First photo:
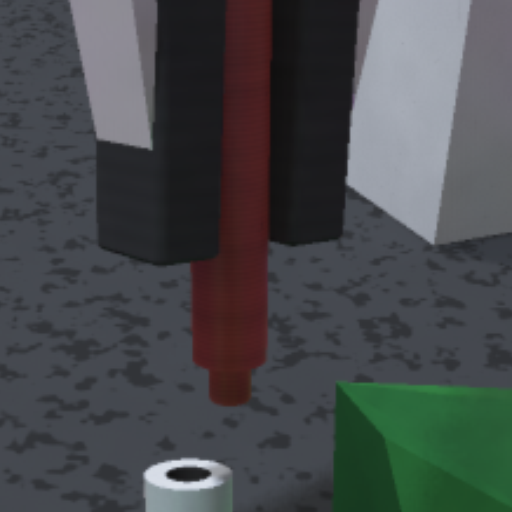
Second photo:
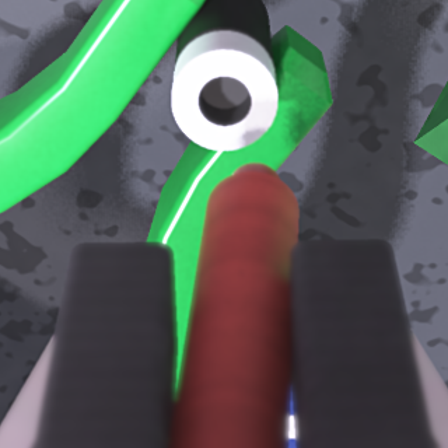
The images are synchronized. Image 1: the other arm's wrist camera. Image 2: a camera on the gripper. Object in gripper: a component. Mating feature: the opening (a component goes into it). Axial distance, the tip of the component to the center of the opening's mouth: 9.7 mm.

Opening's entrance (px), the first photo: [188, 474]
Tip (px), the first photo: [229, 398]
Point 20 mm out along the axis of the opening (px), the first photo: [185, 306]
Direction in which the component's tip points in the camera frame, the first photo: [0.02, 0.88, 0.47]
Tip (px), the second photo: [255, 183]
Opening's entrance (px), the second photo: [224, 101]
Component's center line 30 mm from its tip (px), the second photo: [233, 393]
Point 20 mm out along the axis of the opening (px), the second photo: [224, 190]
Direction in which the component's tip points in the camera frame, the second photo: [0.06, -0.60, 0.80]
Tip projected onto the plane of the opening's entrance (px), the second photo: [253, 141]
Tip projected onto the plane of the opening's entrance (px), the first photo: [230, 478]
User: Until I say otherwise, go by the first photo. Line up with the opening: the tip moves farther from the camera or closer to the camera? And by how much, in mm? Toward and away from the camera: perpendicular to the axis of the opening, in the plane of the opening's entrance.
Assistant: Farther, 1.6 mm
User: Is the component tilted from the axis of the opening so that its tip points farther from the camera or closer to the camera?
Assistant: Farther
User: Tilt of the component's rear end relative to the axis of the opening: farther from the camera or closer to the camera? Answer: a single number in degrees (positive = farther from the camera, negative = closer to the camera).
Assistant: -7
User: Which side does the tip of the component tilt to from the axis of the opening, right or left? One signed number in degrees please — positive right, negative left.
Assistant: 0
